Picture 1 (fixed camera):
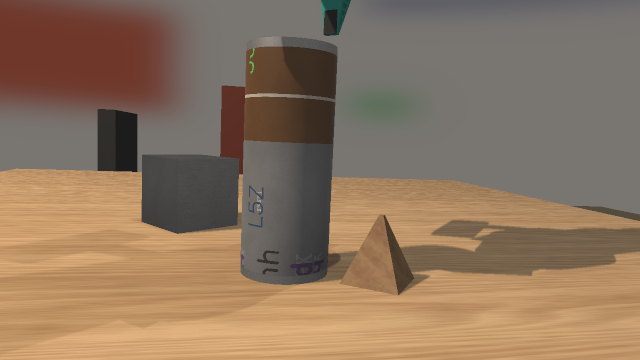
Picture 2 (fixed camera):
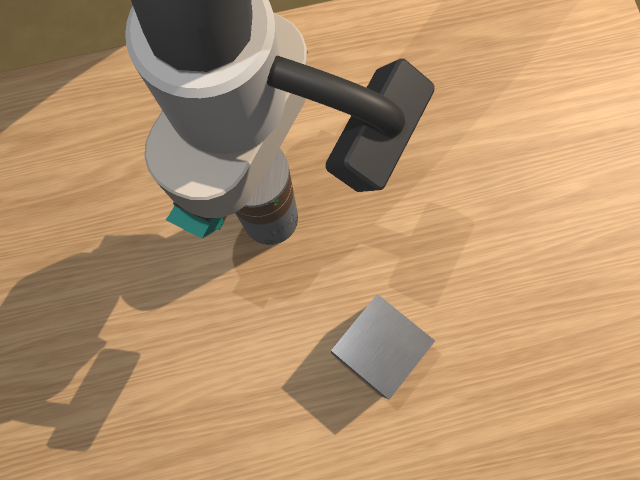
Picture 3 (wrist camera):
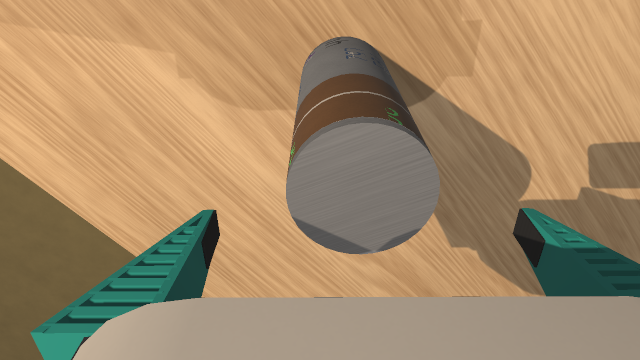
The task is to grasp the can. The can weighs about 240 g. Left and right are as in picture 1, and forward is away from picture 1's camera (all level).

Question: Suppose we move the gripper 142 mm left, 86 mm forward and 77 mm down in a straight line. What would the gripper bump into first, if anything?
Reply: Nothing
